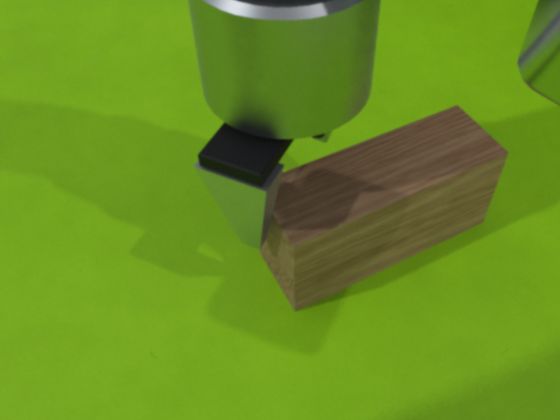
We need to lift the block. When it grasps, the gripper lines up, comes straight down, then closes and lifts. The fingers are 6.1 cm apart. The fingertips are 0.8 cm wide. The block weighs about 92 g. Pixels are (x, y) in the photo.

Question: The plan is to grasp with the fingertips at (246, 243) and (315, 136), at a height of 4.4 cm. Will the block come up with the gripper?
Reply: No.
